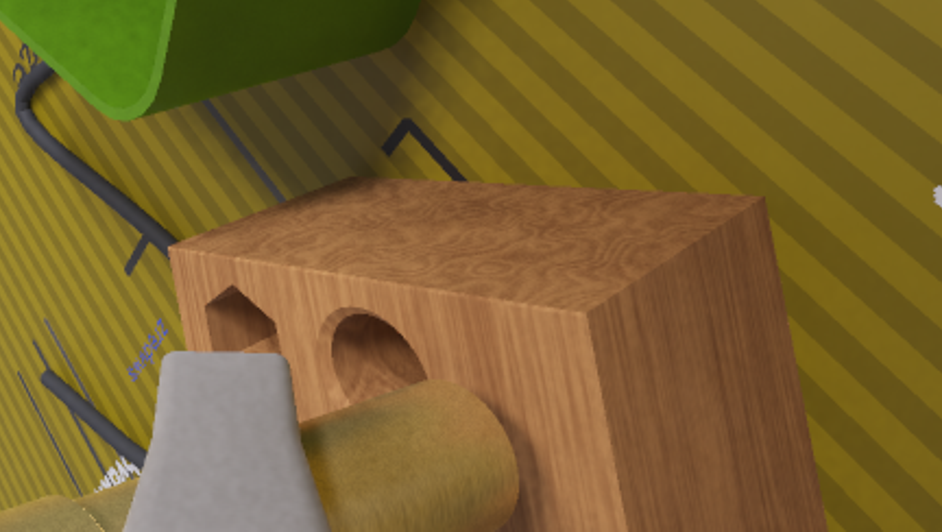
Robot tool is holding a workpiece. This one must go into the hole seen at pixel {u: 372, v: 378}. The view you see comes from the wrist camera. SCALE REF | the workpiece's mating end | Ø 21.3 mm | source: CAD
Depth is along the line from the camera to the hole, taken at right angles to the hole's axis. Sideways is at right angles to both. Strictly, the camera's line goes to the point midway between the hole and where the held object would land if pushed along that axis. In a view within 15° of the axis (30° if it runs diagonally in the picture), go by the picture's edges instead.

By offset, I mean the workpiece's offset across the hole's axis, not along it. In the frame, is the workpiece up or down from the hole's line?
It's down from the line in the frame.
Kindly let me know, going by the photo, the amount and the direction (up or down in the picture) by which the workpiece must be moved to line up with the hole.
Up, 15 mm
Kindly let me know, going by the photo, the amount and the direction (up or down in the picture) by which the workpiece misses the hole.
Down, 15 mm
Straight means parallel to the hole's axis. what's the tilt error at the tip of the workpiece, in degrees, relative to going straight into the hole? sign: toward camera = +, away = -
-7°
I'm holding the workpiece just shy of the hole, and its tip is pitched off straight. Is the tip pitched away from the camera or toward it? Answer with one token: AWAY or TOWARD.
AWAY
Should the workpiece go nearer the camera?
No
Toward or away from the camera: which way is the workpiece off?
Toward the camera
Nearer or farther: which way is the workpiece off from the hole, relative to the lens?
Nearer
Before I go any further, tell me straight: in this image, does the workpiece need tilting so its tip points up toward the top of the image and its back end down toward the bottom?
Yes
